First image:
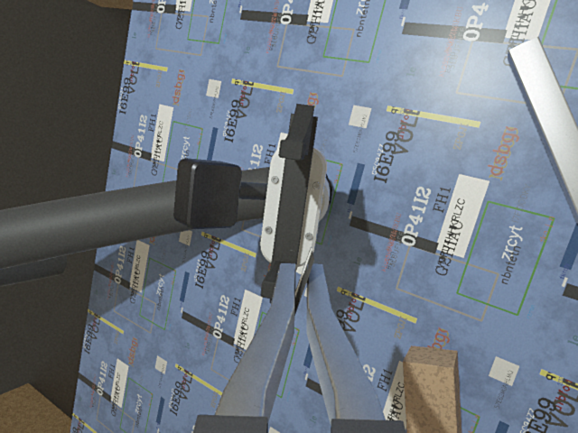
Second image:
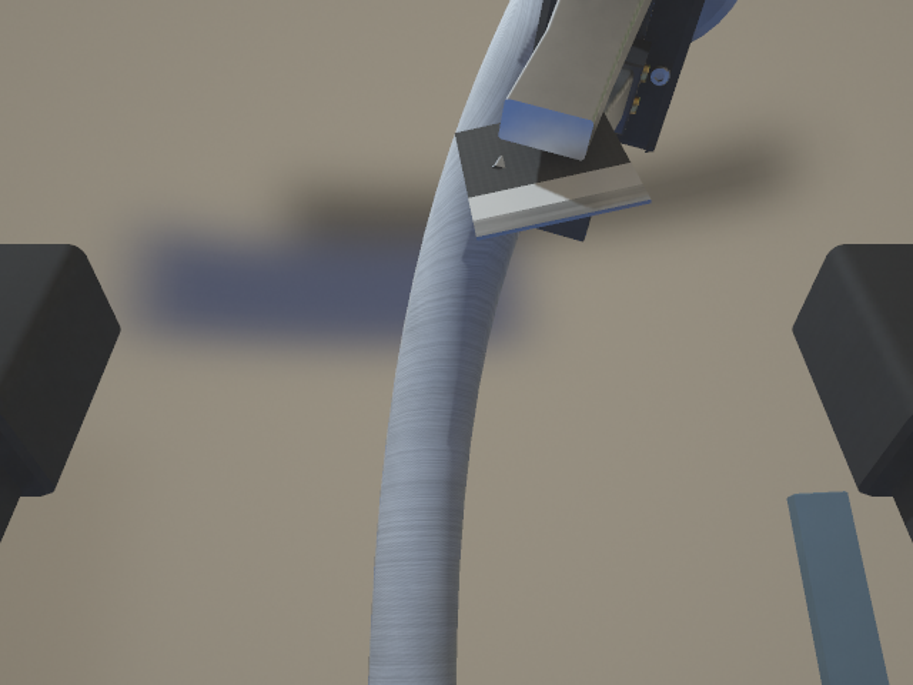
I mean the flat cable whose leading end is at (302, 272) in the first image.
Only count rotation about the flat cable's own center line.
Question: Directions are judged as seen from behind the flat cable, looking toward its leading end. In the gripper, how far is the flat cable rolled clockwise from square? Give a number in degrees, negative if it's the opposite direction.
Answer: 18
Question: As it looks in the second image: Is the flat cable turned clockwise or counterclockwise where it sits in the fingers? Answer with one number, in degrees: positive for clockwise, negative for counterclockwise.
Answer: -18
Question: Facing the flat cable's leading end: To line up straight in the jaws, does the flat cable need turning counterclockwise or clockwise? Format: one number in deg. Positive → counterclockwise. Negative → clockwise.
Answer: -18
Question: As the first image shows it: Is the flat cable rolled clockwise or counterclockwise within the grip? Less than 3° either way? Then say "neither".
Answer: Clockwise
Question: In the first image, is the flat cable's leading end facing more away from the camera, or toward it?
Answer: Away
